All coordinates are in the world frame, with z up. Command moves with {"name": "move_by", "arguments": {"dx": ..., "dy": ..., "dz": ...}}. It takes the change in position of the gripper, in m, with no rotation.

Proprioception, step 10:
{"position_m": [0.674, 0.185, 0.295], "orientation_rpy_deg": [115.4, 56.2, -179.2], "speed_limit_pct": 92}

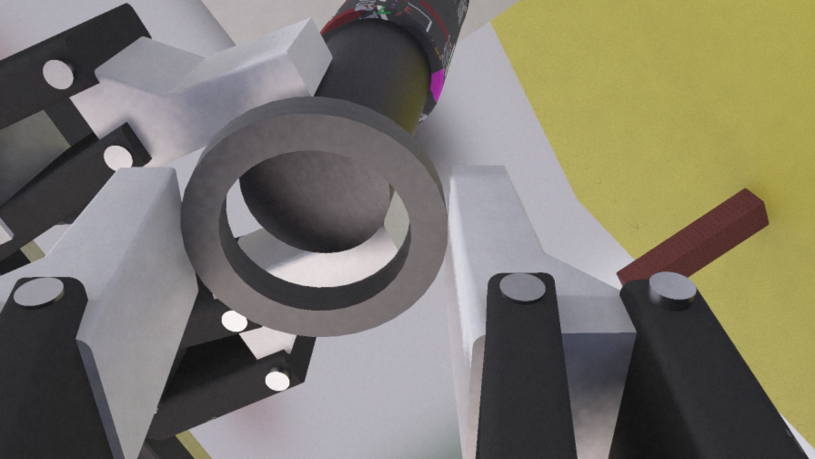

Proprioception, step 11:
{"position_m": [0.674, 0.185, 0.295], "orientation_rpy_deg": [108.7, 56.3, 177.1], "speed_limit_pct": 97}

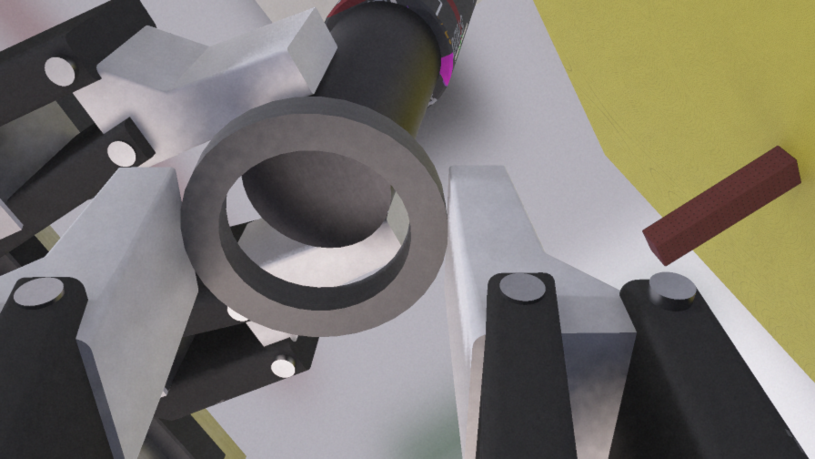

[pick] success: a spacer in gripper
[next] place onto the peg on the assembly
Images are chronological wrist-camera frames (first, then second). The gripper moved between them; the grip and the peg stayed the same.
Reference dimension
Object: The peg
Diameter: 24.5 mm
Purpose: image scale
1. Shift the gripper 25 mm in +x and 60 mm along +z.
{"name": "move_by", "arguments": {"dx": 0.025, "dy": 0.000, "dz": 0.060}}
